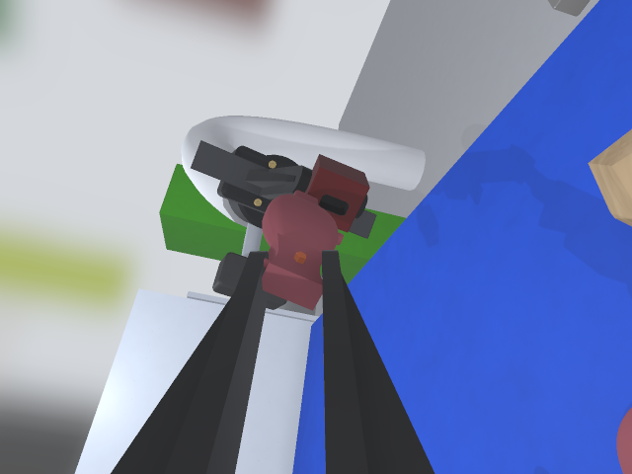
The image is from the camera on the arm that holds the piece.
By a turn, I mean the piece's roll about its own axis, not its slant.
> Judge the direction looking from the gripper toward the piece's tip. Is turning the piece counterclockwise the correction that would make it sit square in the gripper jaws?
Yes
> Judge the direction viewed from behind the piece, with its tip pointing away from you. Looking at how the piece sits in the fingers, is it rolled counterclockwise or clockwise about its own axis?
Clockwise
